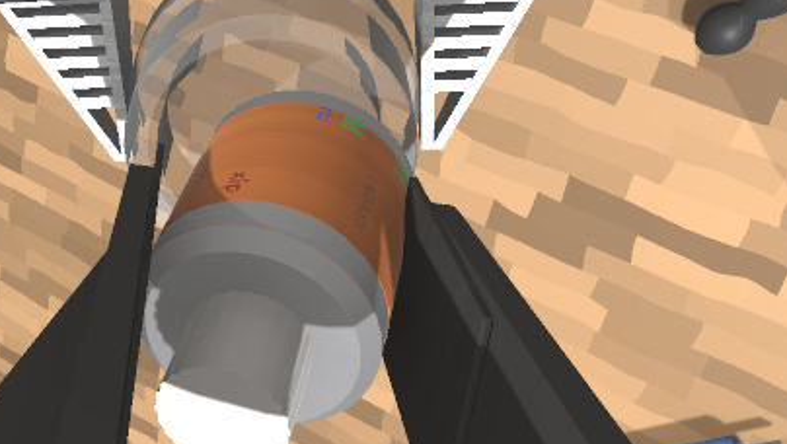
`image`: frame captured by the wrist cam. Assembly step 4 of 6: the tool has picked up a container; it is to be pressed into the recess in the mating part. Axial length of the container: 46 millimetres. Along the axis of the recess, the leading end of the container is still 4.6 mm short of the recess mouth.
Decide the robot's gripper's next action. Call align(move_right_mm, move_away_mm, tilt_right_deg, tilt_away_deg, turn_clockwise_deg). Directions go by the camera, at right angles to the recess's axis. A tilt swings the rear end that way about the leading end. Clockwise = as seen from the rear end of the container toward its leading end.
align(-5.8, -0.7, 11, -5, 0)
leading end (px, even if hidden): (309, 175)
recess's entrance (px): (268, 152)
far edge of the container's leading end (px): (307, 246)
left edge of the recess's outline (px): (156, 146)
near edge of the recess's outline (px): (272, 48)
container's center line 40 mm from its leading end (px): (235, 380)
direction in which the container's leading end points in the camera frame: [0.31, -0.49, 0.81]
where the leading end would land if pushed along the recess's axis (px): (310, 158)
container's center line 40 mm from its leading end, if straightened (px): (307, 367)
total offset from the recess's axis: 6 mm
